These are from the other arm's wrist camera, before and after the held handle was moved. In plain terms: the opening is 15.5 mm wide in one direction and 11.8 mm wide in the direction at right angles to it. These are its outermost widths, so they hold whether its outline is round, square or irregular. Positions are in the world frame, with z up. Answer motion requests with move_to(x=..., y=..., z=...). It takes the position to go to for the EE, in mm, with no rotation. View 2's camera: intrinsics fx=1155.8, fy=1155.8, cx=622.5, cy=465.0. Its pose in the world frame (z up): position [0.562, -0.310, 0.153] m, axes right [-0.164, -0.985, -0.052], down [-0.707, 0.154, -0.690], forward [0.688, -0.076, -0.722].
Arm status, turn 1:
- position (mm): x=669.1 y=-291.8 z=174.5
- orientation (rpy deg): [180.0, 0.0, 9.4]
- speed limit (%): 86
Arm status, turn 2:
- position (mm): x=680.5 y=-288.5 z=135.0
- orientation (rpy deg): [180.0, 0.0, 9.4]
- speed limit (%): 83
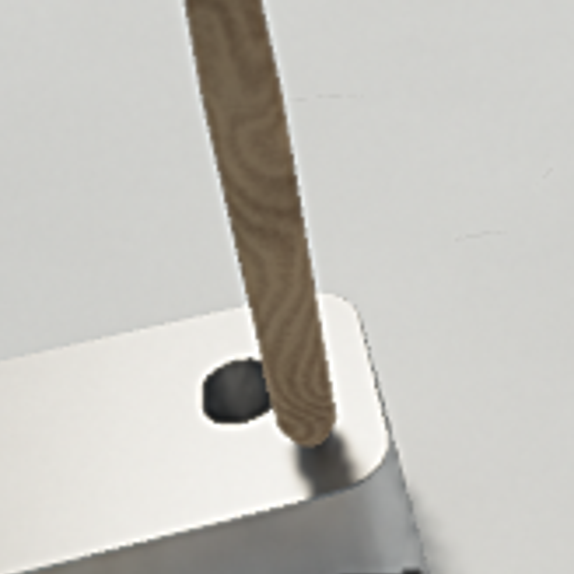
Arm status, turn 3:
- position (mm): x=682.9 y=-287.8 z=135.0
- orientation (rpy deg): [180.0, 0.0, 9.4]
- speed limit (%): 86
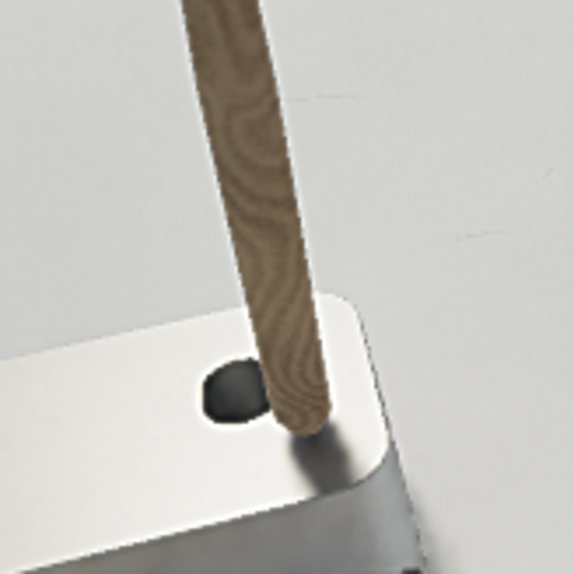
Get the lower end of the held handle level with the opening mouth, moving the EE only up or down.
move_to(x=682.9, y=-287.8, z=133.6)

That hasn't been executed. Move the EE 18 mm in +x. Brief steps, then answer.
Now at x=682.9 y=-287.8 z=135.0
Move by x=18.0 y=0.0 z=0.0
x: 682.9 + 18.0 = 700.9
y: -287.8 + 0.0 = -287.8
z: 135.0 + 0.0 = 135.0
Answer: move_to(x=700.9, y=-287.8, z=135.0)

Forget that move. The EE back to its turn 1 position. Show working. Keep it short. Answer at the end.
Now at x=682.9 y=-287.8 z=135.0
Move by x=-13.8 y=-4.0 z=39.5
x: 682.9 - 13.8 = 669.1
y: -287.8 - 4.0 = -291.8
z: 135.0 + 39.5 = 174.5
Answer: move_to(x=669.1, y=-291.8, z=174.5)
